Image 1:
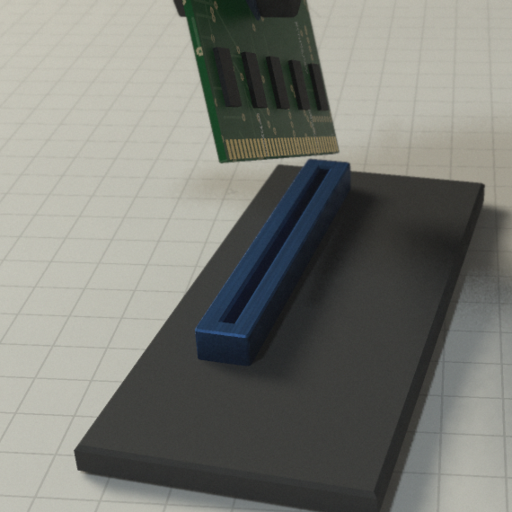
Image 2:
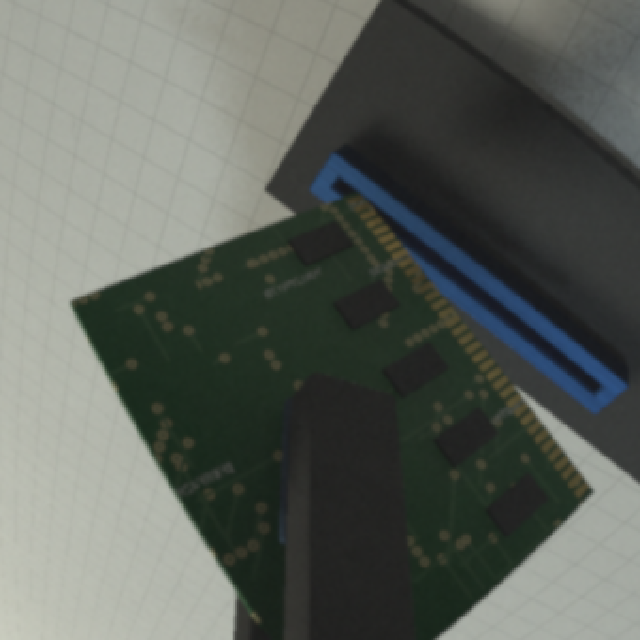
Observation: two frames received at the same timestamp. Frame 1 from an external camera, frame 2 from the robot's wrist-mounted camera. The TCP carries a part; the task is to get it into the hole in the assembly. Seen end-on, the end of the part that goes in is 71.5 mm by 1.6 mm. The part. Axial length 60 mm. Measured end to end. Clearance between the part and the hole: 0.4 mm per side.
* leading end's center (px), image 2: (473, 336)
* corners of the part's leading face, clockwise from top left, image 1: (222, 163), (230, 161), (338, 153), (331, 154)

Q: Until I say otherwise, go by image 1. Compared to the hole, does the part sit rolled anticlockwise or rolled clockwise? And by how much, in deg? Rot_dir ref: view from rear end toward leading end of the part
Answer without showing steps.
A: anticlockwise, 1 degree

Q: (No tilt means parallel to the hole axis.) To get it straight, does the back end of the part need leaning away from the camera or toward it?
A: Toward the camera

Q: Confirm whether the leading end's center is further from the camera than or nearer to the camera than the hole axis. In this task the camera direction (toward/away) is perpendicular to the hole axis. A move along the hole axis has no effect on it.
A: nearer

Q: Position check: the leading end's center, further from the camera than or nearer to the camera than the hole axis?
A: nearer
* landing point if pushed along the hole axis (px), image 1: (292, 241)
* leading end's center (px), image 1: (288, 157)
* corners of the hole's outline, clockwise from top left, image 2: (341, 180), (600, 385), (592, 392), (335, 189)
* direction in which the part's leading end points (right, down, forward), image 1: [0.21, 0.97, 0.11]
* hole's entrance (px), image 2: (473, 289)
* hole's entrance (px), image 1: (282, 234)
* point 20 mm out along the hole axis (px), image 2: (452, 338)
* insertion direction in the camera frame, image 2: [0.39, -0.40, 0.83]

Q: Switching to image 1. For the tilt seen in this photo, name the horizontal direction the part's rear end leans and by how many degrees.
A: Left, 10°

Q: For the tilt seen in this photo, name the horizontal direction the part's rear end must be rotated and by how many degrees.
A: Right, 10°
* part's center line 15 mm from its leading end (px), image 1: (272, 86)
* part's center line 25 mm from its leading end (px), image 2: (371, 399)
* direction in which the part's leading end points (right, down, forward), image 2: [0.78, -0.32, 0.53]
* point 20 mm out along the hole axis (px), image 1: (277, 151)
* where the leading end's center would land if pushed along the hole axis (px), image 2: (491, 287)

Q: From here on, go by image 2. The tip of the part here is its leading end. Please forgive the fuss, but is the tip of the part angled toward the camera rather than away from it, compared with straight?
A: Yes

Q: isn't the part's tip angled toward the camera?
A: yes
